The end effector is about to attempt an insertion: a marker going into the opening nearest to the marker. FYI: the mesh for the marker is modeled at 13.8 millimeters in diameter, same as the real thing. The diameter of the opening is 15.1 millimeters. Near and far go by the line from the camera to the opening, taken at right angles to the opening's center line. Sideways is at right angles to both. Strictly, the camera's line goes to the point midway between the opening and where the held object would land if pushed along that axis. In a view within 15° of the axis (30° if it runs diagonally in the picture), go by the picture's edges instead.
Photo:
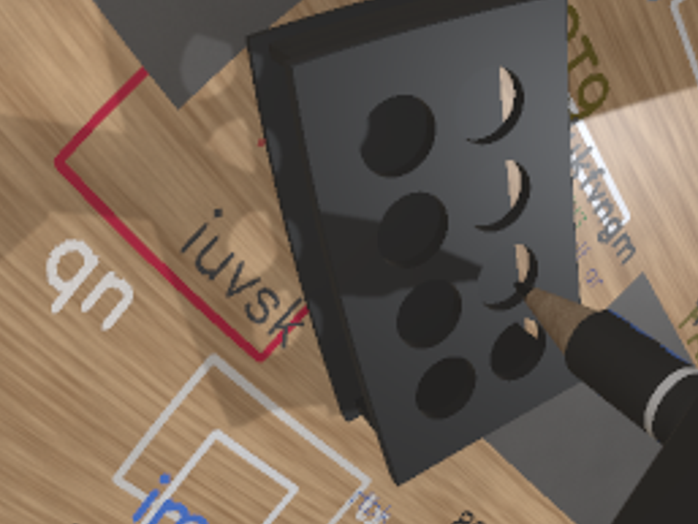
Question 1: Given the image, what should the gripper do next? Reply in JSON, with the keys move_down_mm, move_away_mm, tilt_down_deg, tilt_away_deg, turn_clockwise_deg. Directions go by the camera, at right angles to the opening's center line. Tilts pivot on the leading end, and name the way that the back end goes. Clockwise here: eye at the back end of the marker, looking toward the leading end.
{"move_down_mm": 0.0, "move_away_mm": 0.5, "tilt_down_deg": 0, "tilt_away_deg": 0, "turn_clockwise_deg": 0}
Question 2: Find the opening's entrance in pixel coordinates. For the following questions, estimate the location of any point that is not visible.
(508, 277)
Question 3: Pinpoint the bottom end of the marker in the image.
(516, 284)
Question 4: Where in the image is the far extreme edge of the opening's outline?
(529, 293)
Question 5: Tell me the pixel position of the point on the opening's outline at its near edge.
(486, 261)
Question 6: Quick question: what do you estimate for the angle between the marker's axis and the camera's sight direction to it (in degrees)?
42
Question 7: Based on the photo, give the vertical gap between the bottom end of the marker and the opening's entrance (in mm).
3.8
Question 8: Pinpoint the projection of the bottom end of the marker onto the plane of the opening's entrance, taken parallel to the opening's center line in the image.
(506, 276)
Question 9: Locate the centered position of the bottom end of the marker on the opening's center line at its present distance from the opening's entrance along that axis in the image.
(517, 285)
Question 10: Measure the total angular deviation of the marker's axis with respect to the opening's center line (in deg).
0
